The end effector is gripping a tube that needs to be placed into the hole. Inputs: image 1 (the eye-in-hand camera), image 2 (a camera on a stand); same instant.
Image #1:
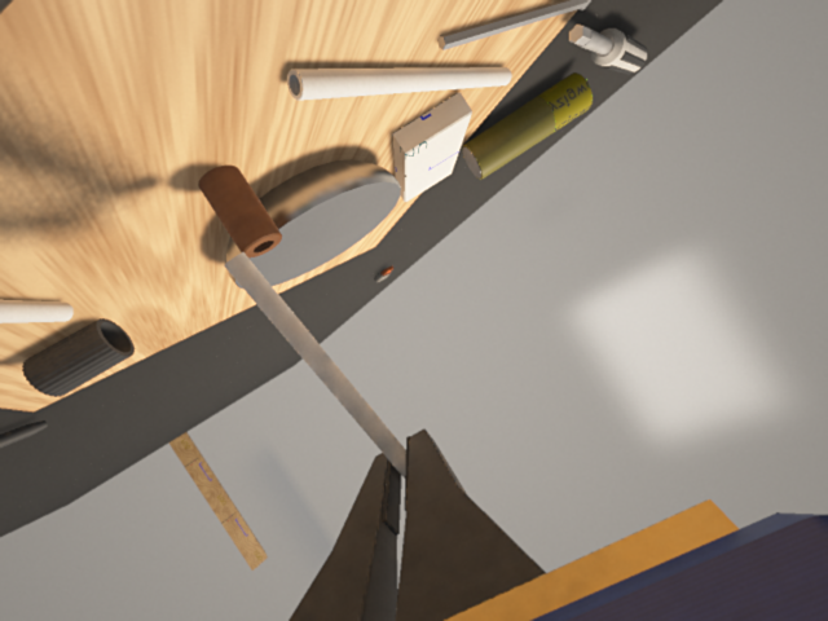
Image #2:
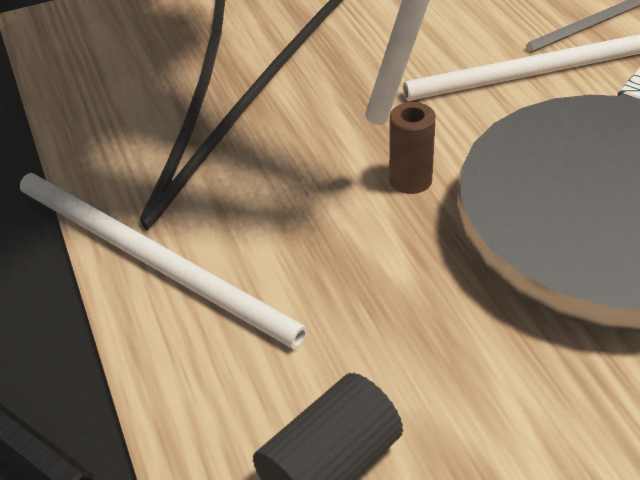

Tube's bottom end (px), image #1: (233, 259)
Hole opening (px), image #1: (263, 246)
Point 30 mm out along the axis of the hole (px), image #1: (321, 335)
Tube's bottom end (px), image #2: (376, 116)
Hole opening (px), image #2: (412, 114)
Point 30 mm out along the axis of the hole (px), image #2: (415, 15)
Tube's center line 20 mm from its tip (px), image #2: (395, 59)
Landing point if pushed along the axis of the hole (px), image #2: (376, 119)
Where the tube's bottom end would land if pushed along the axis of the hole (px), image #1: (231, 255)
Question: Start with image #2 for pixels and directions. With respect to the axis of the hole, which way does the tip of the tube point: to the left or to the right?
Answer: Left
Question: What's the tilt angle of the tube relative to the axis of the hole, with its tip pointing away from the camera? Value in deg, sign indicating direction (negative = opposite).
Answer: 6
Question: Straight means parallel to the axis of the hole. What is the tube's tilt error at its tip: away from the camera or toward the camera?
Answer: The tip is off by 6° away from the camera.
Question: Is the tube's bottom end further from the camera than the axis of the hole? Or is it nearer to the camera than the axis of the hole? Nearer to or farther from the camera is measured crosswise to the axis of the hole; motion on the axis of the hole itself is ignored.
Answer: Nearer
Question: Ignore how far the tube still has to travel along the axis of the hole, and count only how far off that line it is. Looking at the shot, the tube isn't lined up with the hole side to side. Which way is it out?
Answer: Left
